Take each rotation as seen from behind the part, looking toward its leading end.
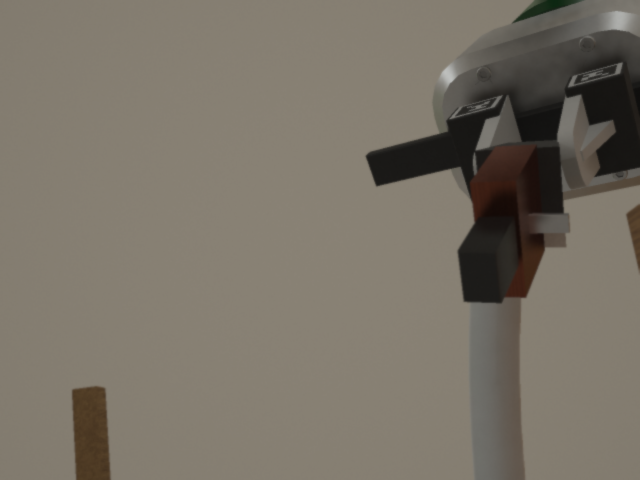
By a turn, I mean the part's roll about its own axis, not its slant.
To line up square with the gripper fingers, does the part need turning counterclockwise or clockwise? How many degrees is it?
Clockwise, 11 degrees
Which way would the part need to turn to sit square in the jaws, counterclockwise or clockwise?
Clockwise
